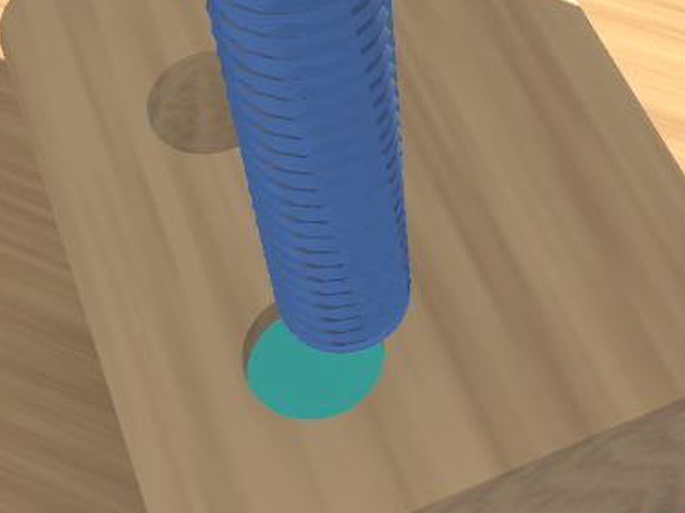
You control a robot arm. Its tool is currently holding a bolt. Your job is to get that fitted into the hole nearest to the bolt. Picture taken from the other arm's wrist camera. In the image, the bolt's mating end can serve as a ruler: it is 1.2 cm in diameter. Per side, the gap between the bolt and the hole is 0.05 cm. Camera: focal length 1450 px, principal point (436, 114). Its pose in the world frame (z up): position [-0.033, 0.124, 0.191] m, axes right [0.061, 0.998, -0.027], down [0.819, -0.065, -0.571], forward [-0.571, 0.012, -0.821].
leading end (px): (343, 294)
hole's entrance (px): (313, 352)
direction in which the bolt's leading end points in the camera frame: [0.02, 0.59, 0.81]
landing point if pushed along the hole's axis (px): (352, 343)
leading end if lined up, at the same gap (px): (302, 304)

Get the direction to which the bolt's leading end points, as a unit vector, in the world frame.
[0.02, -0.01, -1.00]

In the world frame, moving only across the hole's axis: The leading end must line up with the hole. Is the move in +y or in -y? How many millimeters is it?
3.6 mm -y

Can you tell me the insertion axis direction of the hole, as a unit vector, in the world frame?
[0.00, 0.00, -1.00]

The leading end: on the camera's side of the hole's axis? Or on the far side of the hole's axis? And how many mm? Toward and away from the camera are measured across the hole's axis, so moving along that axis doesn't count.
0.1 mm to the far side

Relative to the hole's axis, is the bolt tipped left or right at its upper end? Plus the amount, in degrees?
1 degree right

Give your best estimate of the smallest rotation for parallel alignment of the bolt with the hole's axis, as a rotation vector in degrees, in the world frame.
[0, 1, 0]

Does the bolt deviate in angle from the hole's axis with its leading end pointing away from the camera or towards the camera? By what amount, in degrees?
1 degree towards
